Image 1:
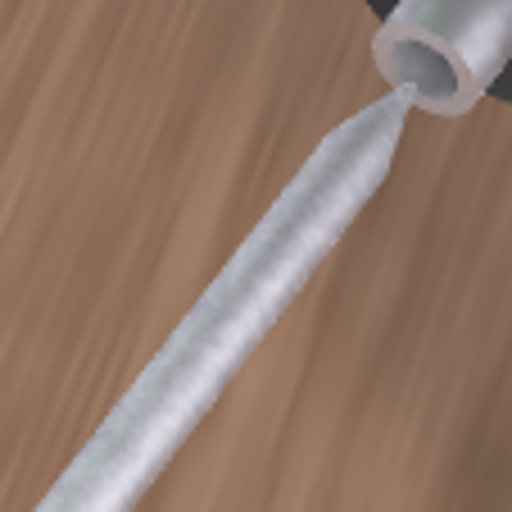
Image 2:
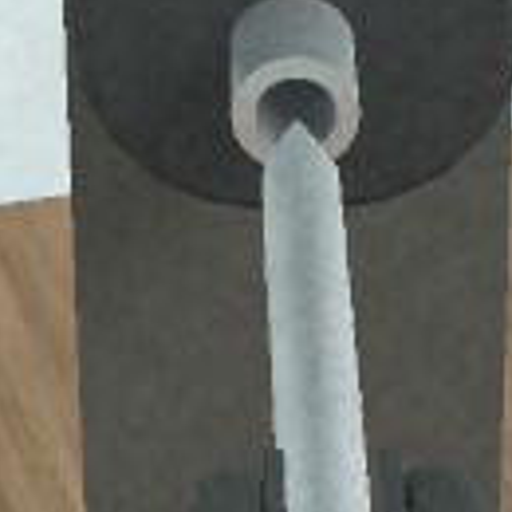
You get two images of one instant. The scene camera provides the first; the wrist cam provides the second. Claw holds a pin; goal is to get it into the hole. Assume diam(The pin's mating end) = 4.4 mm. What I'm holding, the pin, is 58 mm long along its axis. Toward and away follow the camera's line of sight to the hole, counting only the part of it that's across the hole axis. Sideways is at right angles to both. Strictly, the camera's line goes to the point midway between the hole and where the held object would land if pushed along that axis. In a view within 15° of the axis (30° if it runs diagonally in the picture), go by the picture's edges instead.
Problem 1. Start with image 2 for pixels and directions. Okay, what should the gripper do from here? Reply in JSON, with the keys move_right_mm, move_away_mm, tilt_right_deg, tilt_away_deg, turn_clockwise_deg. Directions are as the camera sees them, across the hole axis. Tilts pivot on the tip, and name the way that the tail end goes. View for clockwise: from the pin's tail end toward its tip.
{"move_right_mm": 0.0, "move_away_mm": 0.2, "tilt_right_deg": 0, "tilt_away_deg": 0, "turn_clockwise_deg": 0}
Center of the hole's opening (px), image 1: [424, 69]
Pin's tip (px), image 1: [411, 84]
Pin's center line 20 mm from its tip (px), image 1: [240, 306]
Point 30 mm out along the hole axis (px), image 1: [161, 406]
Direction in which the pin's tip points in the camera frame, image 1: [0.46, -0.64, 0.62]
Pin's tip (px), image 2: [296, 125]
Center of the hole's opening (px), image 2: [295, 114]
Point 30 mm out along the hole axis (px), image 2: [311, 392]
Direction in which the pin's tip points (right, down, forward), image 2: [-0.03, -0.48, 0.88]
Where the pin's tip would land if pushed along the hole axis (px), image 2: [295, 112]
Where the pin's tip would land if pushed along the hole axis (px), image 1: [424, 68]
